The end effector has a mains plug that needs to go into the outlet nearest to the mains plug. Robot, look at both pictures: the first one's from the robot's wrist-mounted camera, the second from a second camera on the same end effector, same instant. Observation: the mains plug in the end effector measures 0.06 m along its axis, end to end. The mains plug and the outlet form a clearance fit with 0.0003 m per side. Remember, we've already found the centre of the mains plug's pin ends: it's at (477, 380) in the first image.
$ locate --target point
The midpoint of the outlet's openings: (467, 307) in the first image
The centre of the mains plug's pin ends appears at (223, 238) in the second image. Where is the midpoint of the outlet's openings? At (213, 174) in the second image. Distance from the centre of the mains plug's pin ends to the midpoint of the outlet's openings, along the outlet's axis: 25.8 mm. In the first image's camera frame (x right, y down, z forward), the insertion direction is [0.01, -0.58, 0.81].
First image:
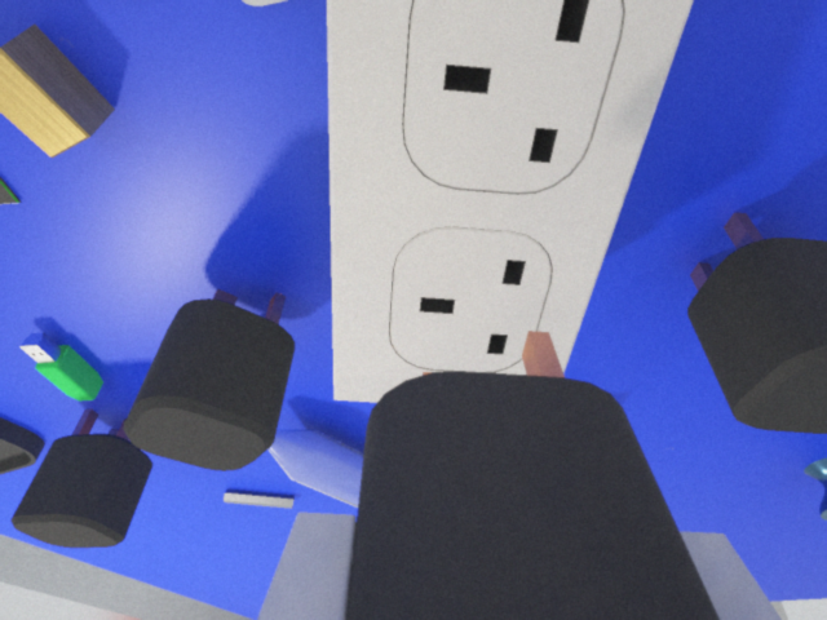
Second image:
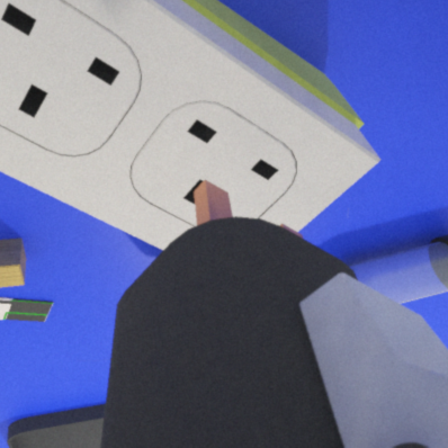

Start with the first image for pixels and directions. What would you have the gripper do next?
It's lined up and straight, so push it straight in.
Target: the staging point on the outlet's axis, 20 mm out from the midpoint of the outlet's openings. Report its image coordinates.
(474, 361)
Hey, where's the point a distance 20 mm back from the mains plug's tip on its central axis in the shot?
(488, 460)
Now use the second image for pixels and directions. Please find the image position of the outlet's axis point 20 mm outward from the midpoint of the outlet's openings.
(220, 221)
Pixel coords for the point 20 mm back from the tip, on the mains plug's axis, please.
(234, 307)
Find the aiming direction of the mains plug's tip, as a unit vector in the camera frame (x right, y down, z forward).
[0.01, -0.58, 0.81]
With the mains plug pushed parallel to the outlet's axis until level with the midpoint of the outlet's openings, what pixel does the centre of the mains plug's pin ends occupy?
(213, 175)
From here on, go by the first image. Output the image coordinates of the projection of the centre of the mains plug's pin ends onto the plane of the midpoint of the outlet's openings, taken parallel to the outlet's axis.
(467, 308)
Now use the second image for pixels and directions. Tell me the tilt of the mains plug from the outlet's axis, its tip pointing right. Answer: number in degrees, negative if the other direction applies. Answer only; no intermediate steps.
0
